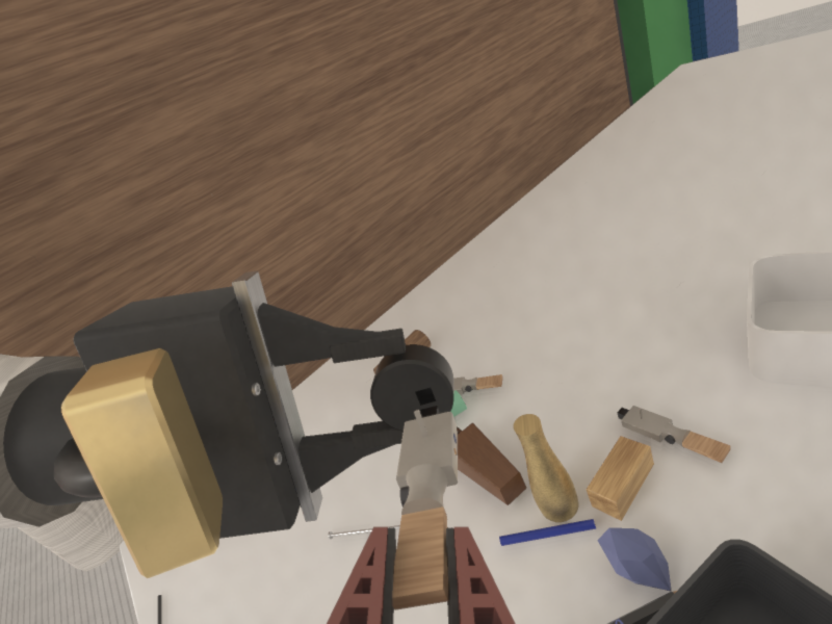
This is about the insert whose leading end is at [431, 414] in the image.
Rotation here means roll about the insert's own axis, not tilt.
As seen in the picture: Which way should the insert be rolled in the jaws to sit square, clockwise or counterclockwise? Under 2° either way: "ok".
Clockwise

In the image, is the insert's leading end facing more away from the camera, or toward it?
Away

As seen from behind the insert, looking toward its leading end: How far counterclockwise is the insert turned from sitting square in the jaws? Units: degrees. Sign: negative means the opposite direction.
18
